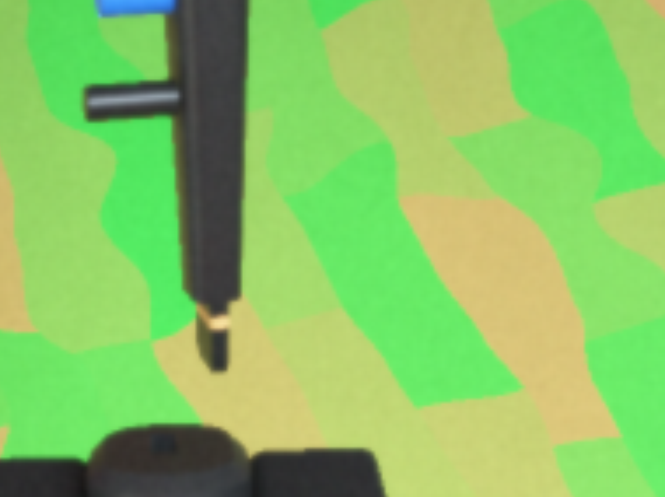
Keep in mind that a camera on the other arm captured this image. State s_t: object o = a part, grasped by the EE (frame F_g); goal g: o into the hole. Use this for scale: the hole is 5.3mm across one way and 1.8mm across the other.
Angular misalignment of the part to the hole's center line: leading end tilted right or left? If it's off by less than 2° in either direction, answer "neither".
neither

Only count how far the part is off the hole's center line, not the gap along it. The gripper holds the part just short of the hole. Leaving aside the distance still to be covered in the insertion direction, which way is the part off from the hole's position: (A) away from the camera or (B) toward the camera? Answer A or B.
A

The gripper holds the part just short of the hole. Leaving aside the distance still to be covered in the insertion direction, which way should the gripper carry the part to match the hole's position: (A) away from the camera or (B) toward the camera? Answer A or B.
B

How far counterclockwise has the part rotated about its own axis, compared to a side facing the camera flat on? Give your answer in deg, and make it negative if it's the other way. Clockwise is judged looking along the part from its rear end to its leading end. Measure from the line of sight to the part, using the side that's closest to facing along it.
14

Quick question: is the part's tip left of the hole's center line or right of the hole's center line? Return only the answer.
right

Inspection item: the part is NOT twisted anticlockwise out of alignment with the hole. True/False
False

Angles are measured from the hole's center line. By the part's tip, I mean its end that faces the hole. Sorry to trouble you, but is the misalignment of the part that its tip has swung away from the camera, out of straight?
Yes

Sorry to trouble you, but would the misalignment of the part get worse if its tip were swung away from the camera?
Yes
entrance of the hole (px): (163, 443)
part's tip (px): (213, 364)
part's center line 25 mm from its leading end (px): (205, 25)
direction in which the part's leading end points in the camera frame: [0.02, 0.90, 0.44]
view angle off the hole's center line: 75°
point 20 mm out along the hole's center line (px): (154, 157)
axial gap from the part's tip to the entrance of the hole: 3 mm
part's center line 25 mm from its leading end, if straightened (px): (205, 20)
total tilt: 7°
